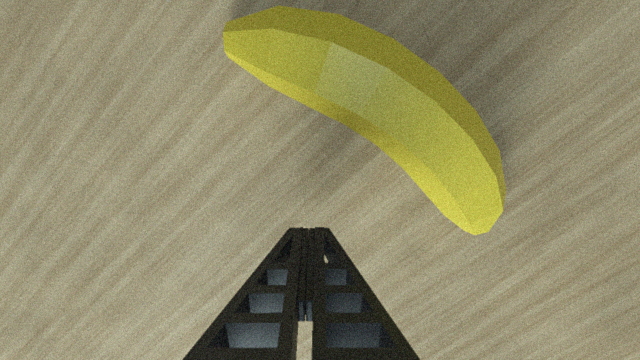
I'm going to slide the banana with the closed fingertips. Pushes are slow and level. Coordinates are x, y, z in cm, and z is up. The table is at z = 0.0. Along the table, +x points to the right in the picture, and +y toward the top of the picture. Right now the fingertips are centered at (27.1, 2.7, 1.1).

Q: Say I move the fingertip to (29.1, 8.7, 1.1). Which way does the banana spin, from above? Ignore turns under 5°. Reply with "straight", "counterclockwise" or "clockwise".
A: clockwise

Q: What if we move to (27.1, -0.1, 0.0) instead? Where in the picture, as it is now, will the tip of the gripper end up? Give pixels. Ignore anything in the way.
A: (310, 276)

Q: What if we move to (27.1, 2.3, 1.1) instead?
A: (309, 245)

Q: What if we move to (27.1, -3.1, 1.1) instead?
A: (310, 345)

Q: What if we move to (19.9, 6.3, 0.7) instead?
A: (97, 139)

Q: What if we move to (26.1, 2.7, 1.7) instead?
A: (281, 246)
